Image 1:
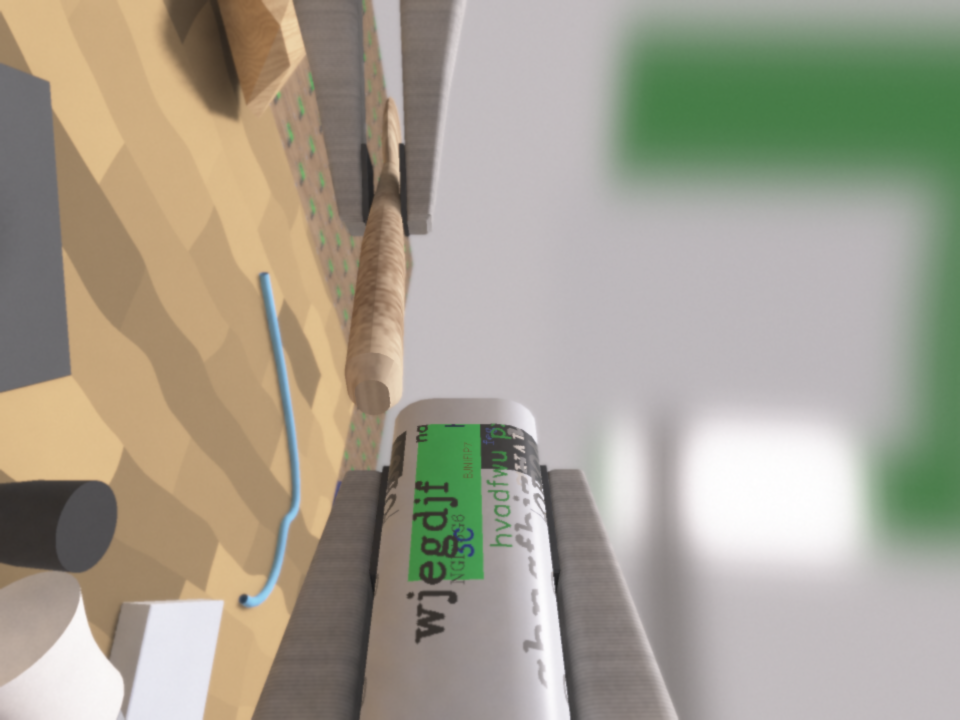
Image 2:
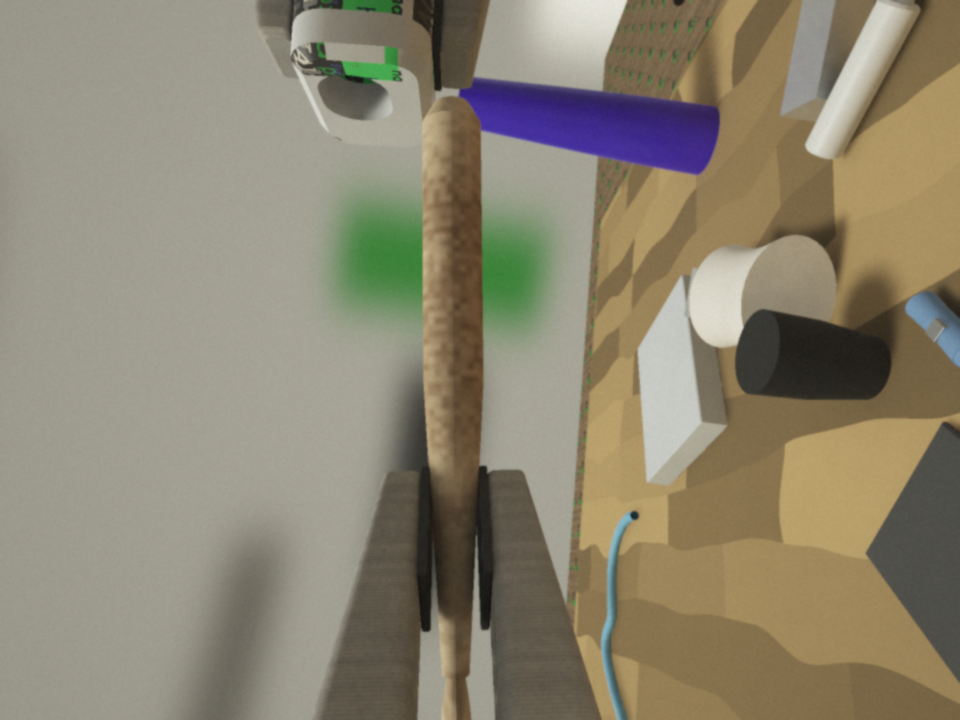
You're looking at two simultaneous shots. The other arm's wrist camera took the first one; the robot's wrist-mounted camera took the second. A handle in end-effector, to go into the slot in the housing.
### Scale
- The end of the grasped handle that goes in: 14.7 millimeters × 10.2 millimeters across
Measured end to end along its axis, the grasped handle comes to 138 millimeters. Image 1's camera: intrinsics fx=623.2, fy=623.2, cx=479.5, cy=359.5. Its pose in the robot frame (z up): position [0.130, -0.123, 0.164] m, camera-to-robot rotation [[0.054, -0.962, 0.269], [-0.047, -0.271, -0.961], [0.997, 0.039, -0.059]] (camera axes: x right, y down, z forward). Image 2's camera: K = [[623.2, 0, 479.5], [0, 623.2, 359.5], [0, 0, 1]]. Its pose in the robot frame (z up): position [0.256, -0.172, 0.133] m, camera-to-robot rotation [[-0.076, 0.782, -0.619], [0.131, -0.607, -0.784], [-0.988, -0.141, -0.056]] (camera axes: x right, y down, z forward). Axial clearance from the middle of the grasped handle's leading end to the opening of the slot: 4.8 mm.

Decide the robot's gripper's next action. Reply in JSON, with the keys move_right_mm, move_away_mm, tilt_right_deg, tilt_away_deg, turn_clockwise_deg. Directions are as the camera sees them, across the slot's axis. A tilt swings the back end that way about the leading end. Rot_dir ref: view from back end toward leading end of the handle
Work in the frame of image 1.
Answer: {"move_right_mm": 19.3, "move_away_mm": 7.2, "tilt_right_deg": 3, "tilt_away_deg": 0, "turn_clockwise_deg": 0}
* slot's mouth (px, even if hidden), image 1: [475, 450]
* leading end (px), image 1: [372, 398]
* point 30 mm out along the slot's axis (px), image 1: [474, 347]
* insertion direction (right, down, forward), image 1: [0.02, 0.65, -0.76]
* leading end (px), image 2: [451, 108]
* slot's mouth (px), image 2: [355, 99]
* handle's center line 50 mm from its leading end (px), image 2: [453, 388]
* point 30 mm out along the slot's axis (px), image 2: [346, 253]
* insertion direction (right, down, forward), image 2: [0.05, -1.00, 0.07]
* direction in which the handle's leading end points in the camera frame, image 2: [-0.01, -1.00, 0.07]
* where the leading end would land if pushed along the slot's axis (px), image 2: [452, 82]
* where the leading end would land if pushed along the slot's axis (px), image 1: [369, 417]
